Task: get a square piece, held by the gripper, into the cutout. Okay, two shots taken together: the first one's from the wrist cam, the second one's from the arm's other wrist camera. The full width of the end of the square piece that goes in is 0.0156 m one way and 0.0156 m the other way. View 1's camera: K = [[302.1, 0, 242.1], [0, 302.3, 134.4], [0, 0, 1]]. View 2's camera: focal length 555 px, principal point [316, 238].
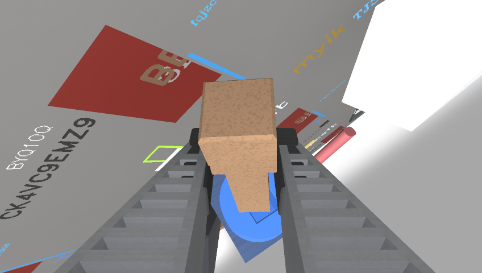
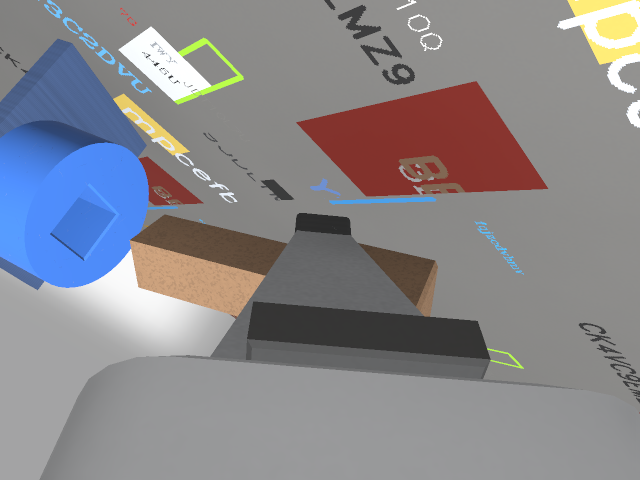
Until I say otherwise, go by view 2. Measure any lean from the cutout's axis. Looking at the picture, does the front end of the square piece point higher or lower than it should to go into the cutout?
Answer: lower
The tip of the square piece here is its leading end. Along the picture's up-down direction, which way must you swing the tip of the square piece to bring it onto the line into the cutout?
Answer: Upward
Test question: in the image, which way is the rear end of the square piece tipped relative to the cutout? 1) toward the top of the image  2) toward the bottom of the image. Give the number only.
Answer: 1
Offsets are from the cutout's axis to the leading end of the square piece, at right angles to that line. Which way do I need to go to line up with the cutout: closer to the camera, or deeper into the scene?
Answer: Deeper into the scene.
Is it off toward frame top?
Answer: Yes
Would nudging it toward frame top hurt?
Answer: Yes
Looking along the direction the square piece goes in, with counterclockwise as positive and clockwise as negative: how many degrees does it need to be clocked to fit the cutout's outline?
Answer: 32.5°
